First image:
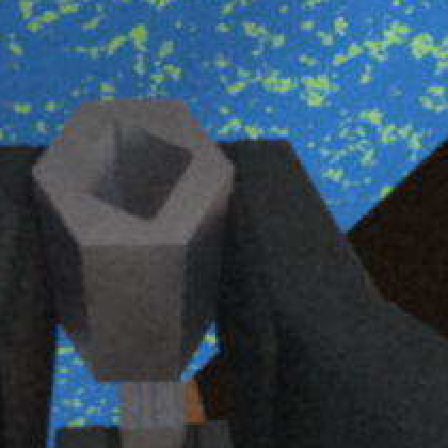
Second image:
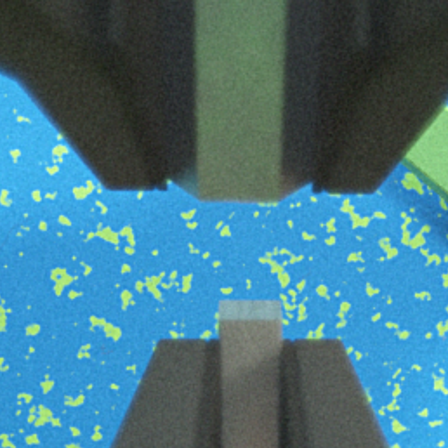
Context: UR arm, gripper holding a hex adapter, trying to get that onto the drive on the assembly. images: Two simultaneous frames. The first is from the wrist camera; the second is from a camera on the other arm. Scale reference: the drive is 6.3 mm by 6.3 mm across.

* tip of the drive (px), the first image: (150, 398)
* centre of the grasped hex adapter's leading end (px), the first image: (136, 318)
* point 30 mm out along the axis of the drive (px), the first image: (142, 200)
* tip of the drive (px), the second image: (250, 309)
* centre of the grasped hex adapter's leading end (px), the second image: (240, 181)
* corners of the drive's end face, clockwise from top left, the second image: (219, 299), (280, 299), (282, 319), (217, 319)
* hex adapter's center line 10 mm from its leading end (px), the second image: (241, 73)
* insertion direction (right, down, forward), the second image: [0.00, 0.91, 0.42]
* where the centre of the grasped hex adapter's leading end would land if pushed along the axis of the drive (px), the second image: (240, 306)
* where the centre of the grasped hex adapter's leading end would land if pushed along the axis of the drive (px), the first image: (140, 390)
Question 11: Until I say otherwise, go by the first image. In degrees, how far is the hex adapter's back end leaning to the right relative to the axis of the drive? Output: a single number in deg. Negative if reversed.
+1
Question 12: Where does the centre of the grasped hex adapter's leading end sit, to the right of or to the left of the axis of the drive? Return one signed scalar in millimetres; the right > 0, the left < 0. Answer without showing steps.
-1
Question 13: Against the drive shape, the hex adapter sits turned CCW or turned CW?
CW
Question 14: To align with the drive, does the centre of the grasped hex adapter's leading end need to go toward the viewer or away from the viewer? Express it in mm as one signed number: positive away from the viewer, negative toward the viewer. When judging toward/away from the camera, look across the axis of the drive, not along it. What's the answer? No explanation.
-1
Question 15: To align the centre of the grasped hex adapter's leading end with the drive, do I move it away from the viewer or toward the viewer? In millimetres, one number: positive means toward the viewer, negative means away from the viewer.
+1
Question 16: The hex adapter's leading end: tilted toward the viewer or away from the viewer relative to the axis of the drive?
away
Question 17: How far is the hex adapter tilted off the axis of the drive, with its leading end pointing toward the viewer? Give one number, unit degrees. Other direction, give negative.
-8
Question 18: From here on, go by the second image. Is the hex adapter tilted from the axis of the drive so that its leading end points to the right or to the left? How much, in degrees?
1° left
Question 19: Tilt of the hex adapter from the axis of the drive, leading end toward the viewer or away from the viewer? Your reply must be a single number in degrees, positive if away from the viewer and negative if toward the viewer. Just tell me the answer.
+8
